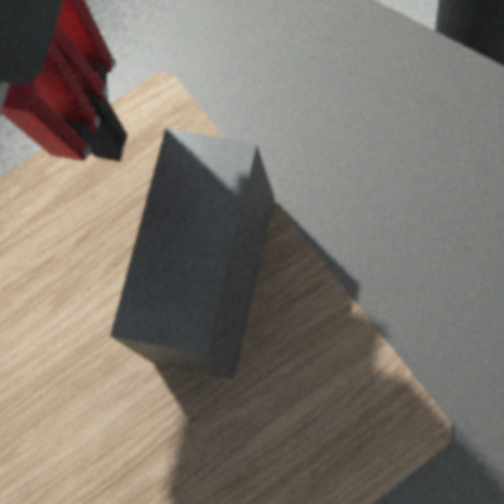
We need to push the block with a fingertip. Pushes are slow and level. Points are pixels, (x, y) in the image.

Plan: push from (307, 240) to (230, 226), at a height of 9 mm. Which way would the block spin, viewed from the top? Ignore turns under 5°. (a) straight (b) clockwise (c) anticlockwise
c
